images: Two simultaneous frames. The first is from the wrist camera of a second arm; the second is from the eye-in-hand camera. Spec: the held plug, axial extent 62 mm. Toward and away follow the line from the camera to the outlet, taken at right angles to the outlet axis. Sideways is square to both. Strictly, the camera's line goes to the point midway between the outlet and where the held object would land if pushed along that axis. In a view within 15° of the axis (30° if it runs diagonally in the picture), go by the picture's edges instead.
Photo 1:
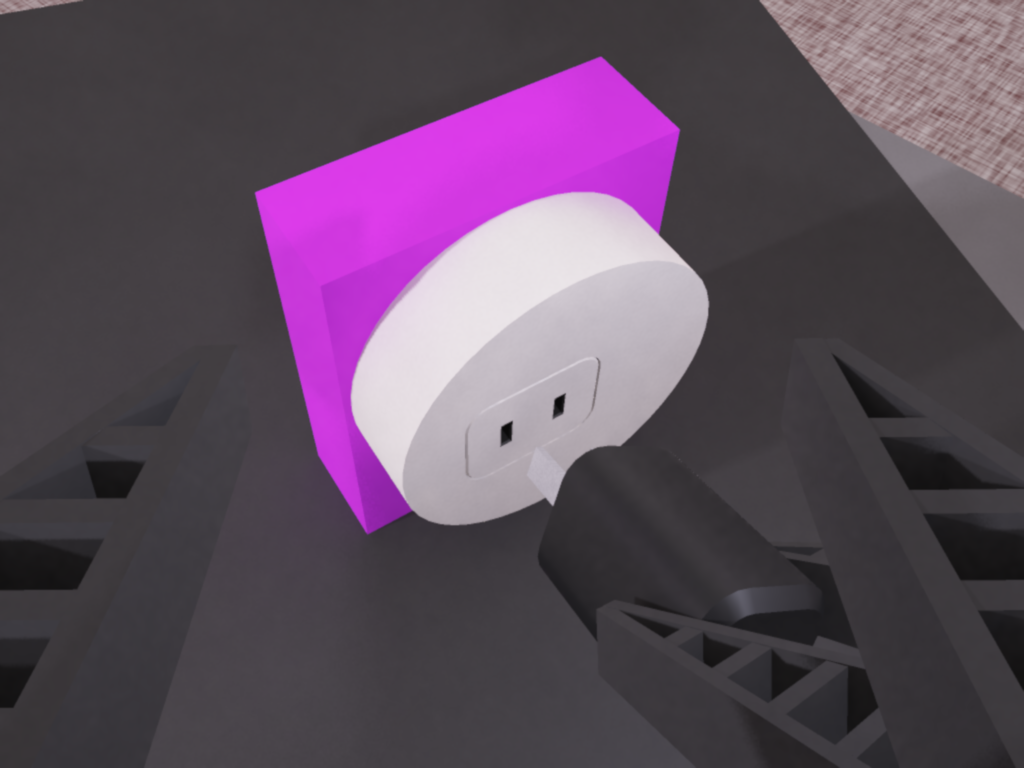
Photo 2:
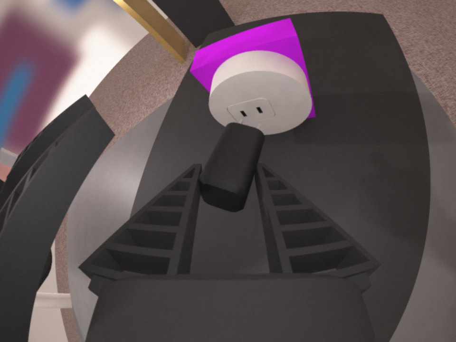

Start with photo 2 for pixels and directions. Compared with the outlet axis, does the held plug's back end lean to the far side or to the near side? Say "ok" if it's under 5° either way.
near side
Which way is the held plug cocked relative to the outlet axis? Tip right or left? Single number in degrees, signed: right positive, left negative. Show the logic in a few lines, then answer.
Tip at (250, 124)
50 mm back along its center line: (227, 181)
If it were straight, that would be at (248, 194)
The difference has a component of 19.7 px left
At about 1.75 px/mm, that's 19.7 / 1.75 = 11.3 mm
Its back end leans asin(11.3 / 50) = 13° that way, so its tip points right
=> 13
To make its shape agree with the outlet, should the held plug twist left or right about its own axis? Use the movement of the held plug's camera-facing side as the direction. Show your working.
Across its tip, its midline runs from (240, 121) to (259, 127)
Matched to the outlet, that would run from (241, 125) to (259, 123)
So it's rolled about 28° right
=> left
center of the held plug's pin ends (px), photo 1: (561, 460)
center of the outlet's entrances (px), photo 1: (533, 420)
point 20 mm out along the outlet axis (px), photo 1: (589, 493)
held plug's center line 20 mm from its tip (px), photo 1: (613, 517)
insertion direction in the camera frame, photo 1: [-0.54, -0.69, 0.48]
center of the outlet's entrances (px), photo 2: (251, 111)
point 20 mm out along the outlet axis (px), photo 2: (251, 135)
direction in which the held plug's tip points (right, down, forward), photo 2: [0.32, -0.77, 0.56]
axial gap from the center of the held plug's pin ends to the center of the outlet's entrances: 11.2 mm
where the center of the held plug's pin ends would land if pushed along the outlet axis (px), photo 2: (250, 111)
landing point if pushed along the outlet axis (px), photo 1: (530, 420)
